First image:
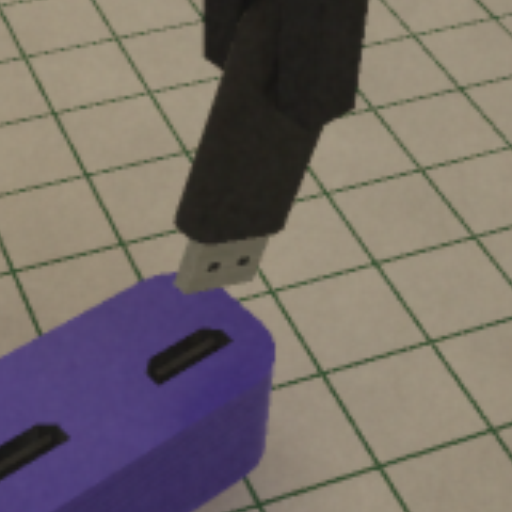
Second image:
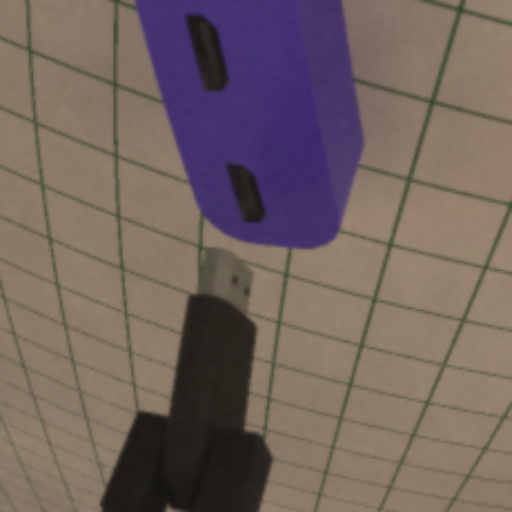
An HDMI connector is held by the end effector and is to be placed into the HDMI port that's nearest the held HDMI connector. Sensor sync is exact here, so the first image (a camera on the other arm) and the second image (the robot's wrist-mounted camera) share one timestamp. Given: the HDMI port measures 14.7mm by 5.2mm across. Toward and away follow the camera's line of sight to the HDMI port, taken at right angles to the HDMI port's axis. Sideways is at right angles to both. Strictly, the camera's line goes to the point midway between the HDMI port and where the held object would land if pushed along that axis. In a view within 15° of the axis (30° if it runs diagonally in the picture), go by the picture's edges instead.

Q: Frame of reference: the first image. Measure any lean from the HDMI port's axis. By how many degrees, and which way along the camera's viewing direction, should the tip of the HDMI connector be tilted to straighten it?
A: 16° away from the camera

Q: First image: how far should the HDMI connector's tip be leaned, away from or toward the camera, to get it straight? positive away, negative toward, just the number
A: +16°

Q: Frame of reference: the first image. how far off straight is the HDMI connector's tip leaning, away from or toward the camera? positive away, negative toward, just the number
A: -16°

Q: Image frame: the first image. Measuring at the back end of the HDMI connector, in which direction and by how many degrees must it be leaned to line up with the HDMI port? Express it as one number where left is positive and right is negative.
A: +16°

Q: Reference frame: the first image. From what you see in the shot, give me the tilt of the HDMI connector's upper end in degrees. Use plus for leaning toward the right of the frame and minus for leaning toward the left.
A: 16°

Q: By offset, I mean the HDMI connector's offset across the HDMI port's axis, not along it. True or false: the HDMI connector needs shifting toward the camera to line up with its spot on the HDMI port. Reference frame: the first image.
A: True

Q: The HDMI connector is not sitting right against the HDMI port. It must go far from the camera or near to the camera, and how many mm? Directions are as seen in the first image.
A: Near to the camera, by 2.8 mm.

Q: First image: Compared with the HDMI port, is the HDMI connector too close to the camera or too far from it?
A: Too far

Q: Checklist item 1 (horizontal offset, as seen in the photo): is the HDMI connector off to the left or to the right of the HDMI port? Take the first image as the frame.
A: Right
